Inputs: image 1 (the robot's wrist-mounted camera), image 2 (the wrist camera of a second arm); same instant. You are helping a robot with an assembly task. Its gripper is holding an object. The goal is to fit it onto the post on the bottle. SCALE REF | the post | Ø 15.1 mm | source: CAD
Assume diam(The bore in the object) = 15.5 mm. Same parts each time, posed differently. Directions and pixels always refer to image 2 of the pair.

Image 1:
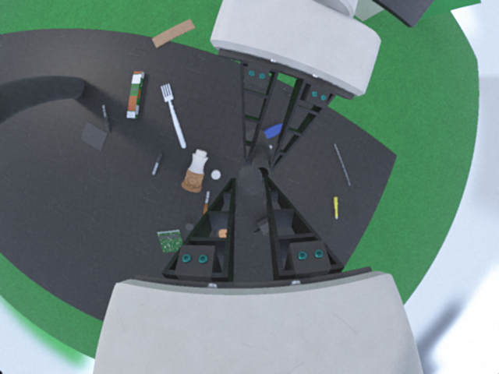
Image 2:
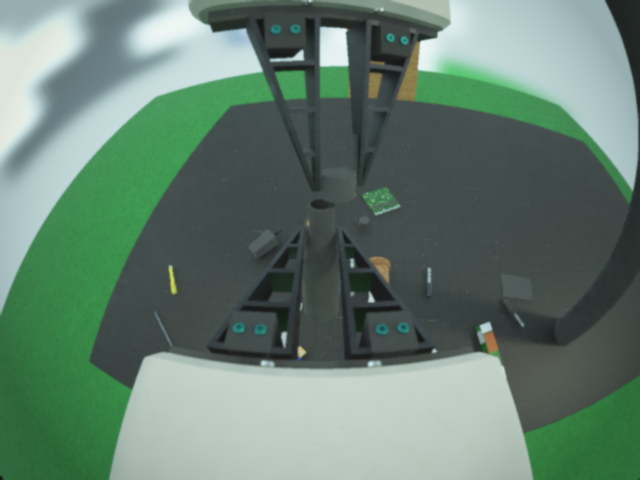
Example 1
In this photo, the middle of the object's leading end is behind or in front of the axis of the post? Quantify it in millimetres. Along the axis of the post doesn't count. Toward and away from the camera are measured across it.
2.8 mm behind
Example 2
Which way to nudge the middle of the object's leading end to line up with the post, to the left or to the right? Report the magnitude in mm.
9.2 mm left
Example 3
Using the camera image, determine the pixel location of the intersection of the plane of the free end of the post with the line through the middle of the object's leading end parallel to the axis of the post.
(337,201)
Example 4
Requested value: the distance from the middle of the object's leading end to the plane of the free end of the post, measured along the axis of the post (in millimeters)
3.8

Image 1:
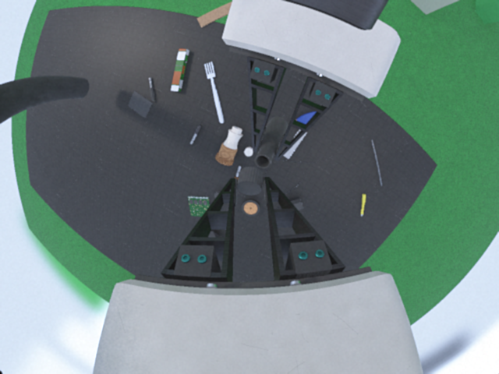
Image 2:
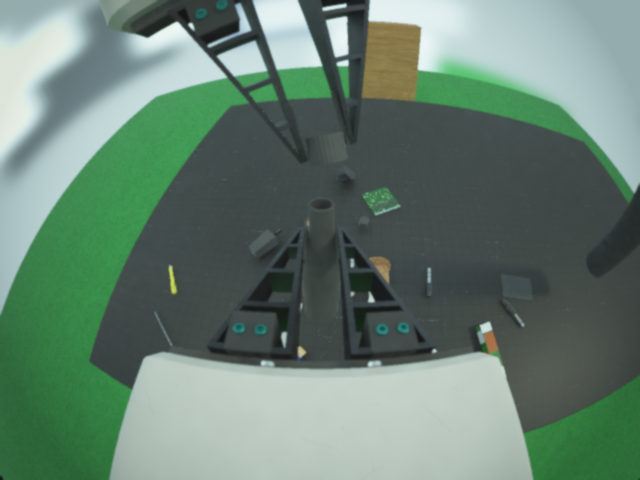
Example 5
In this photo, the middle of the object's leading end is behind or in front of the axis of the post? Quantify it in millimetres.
1.0 mm in front
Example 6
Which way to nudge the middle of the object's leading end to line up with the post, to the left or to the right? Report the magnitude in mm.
3.9 mm left
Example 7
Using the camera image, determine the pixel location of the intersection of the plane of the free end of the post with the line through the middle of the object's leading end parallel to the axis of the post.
(328,204)
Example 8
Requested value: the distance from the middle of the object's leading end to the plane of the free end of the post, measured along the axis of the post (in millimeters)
25.4

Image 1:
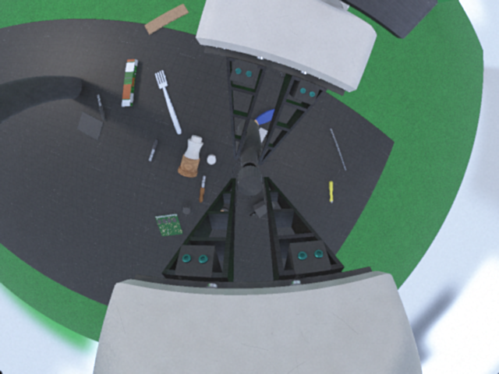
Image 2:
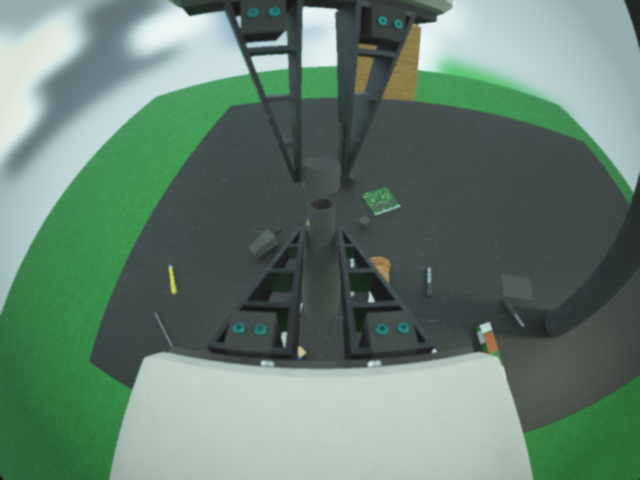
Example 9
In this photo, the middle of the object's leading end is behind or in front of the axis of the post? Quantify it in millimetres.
0.0 mm
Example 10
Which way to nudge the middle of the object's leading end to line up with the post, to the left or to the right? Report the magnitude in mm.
0.0 mm
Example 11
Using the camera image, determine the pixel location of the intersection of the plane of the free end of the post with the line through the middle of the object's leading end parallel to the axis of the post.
(321,204)
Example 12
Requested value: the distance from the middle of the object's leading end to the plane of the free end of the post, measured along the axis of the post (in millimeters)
10.7

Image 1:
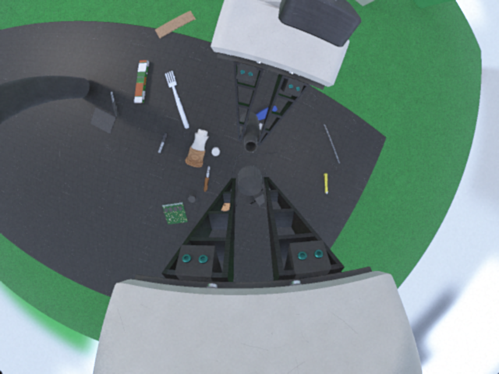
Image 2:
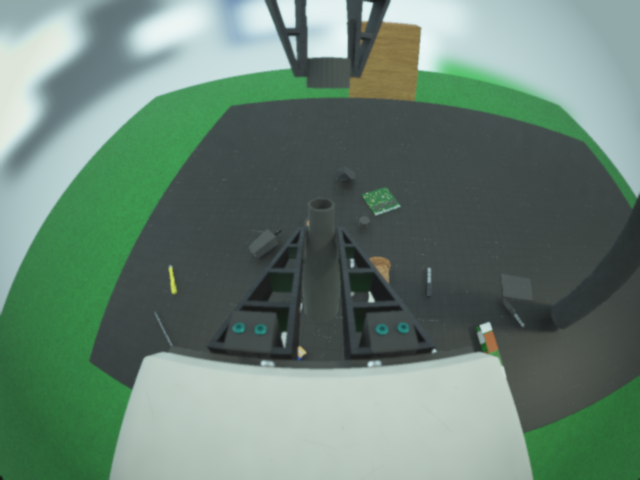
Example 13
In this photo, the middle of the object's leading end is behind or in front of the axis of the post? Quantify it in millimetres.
3.3 mm in front
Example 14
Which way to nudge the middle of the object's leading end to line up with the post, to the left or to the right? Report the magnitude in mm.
3.2 mm left
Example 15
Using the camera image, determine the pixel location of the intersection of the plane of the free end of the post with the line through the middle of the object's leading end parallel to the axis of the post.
(327,207)
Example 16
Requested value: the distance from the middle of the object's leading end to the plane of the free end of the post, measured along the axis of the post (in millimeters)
62.9

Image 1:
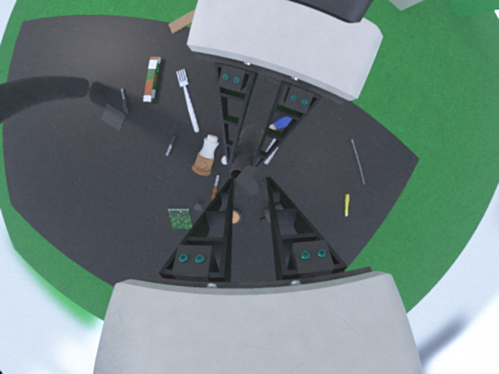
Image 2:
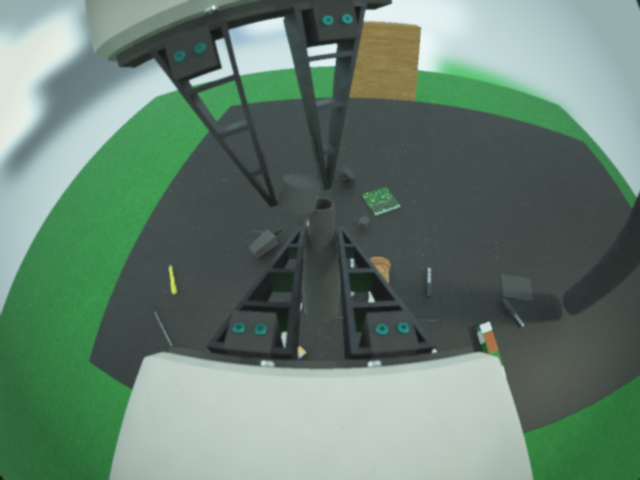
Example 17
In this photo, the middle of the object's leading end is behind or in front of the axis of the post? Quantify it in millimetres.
6.9 mm in front
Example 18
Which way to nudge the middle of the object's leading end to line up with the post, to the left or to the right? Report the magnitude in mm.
13.1 mm right
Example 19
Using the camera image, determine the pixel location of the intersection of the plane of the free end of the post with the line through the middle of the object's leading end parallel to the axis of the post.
(297,211)
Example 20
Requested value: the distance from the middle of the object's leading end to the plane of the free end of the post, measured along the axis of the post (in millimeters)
3.7

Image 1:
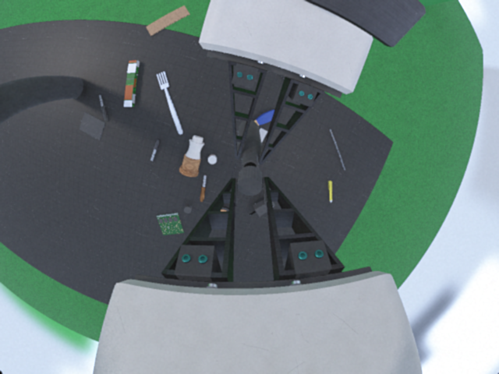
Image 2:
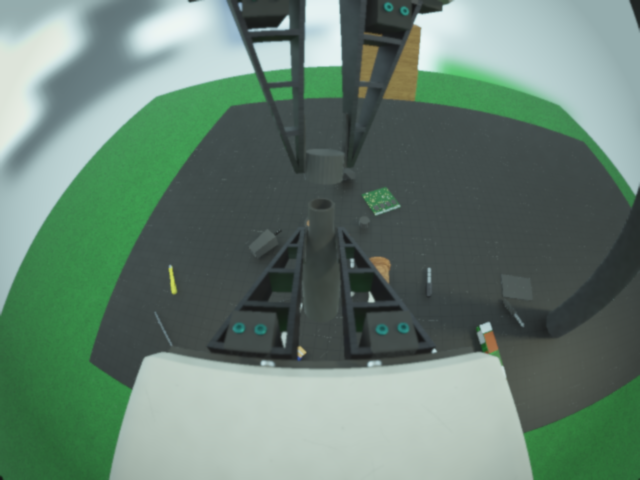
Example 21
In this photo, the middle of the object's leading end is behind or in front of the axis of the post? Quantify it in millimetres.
3.7 mm in front
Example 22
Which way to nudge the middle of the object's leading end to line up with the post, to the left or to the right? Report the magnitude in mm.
1.2 mm left
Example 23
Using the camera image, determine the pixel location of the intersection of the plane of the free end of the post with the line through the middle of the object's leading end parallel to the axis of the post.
(323,207)
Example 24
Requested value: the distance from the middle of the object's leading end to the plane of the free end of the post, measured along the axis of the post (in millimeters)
17.0
